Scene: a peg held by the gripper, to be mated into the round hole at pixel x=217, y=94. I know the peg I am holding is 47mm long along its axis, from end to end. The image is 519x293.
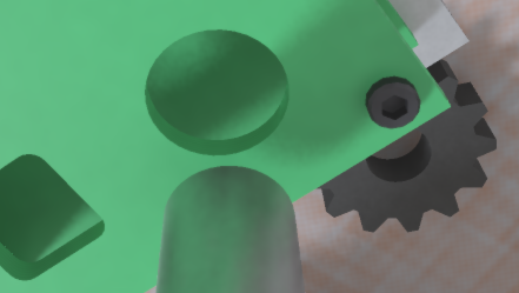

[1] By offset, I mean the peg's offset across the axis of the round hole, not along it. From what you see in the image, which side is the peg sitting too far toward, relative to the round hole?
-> The right
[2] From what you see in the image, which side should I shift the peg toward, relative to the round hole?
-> The left
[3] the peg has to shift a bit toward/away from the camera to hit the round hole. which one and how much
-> toward, 12.9 mm
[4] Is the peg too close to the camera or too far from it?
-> Too far
